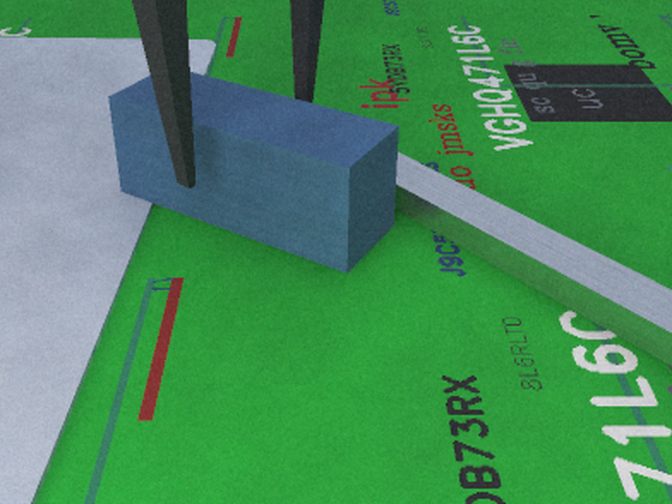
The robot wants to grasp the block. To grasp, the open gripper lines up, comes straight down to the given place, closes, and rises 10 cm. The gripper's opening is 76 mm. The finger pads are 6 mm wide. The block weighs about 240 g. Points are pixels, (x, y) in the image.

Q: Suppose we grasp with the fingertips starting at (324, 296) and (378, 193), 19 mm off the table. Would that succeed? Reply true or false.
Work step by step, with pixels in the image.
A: Way in: a finger hits the block at (375, 129).
Answer: false
